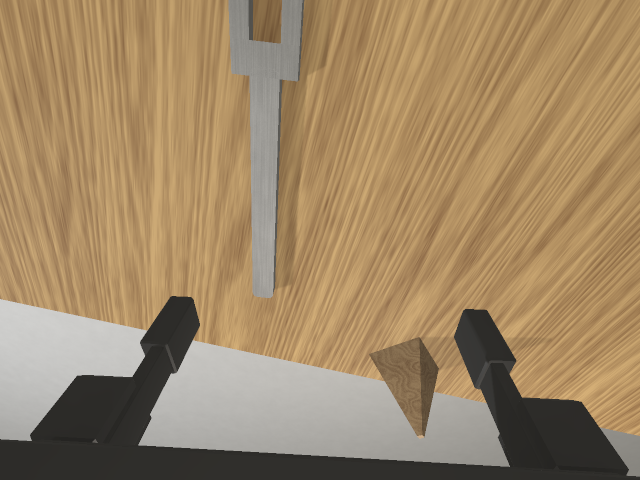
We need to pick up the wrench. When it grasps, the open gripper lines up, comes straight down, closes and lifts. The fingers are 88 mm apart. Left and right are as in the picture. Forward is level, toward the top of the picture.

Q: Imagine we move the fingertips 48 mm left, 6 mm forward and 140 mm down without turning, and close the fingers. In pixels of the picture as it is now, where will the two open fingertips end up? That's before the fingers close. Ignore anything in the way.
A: (204, 164) and (325, 168)

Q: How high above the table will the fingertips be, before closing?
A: 6 mm

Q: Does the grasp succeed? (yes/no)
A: yes

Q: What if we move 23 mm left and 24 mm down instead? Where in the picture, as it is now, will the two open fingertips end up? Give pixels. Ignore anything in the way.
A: (164, 268) and (379, 277)

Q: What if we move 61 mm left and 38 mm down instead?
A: (97, 247) and (290, 255)
